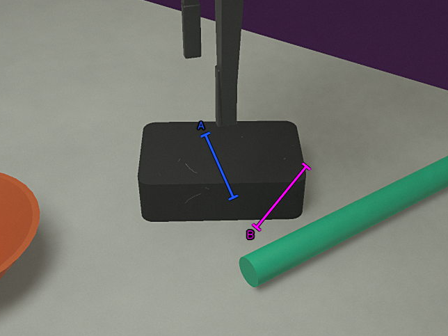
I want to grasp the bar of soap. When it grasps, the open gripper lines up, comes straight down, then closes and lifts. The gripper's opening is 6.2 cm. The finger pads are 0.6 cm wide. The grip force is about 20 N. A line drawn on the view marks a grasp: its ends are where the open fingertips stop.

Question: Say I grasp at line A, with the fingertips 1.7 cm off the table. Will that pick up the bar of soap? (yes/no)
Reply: no
